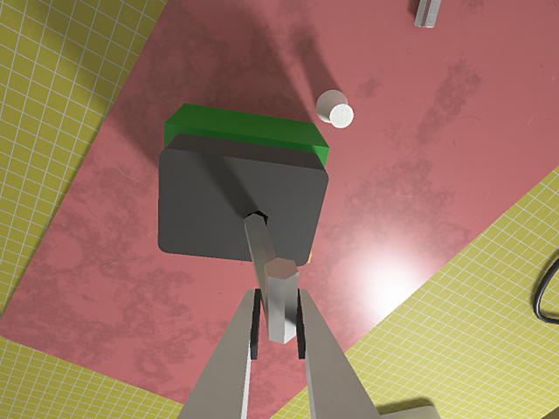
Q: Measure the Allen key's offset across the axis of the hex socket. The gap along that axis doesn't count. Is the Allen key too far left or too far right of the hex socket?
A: left
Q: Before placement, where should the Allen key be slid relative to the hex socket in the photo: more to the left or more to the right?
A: It should be slid more to the right.
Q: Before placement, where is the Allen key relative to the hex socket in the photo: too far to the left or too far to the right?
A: It's too far to the left.
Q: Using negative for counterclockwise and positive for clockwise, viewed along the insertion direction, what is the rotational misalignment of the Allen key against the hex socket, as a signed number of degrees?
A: -10°
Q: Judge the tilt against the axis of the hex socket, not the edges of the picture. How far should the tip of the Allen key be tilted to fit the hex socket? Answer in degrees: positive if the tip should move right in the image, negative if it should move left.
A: +8°
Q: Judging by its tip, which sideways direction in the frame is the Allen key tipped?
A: Left
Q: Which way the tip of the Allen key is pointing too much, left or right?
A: It points too much to the left.
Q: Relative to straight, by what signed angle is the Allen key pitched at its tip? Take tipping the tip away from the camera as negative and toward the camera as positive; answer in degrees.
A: +2°
